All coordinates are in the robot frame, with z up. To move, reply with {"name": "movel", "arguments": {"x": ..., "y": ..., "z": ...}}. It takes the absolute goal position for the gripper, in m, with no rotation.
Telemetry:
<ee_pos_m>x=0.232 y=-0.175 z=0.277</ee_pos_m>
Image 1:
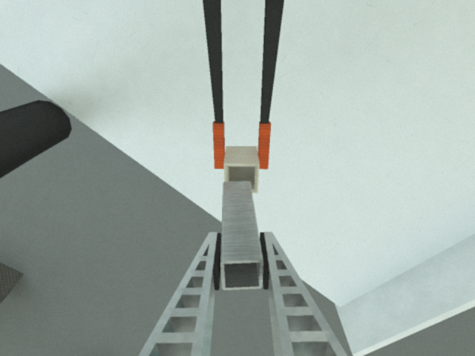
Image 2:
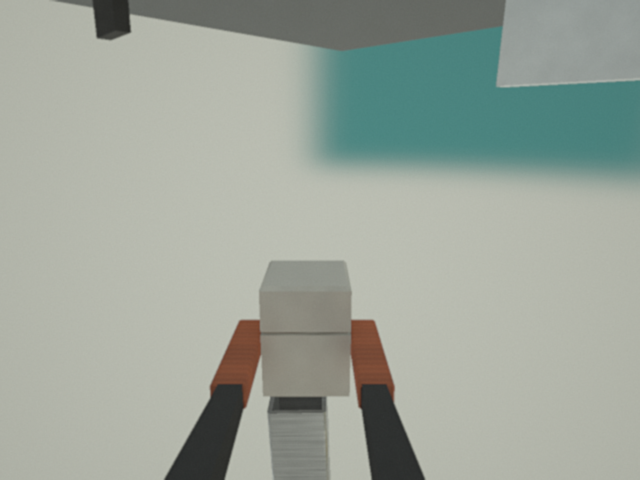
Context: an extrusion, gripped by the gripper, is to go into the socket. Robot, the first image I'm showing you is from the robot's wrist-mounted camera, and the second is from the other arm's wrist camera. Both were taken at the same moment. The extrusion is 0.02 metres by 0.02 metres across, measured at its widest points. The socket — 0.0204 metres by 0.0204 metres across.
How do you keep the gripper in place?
{"name": "movel", "arguments": {"x": 0.232, "y": -0.175, "z": 0.277}}
